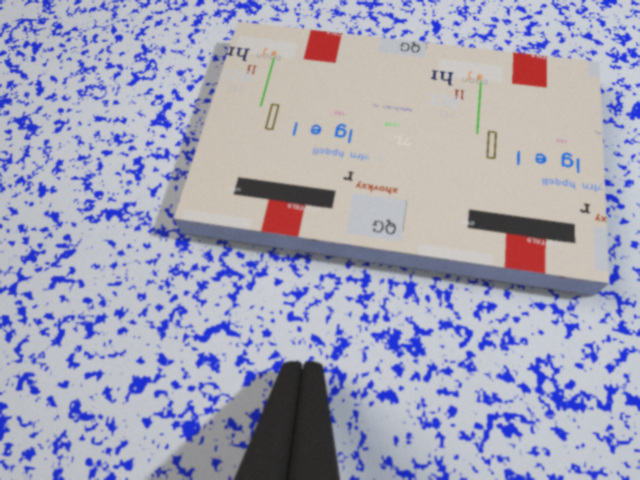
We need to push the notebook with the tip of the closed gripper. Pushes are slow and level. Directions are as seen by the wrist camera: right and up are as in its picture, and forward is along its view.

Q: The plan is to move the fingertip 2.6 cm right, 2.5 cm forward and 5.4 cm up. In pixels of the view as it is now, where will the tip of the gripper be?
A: [384, 185]

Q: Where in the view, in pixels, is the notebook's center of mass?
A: [397, 145]

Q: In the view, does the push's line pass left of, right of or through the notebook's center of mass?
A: Through it

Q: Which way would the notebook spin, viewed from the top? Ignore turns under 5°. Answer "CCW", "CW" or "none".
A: none
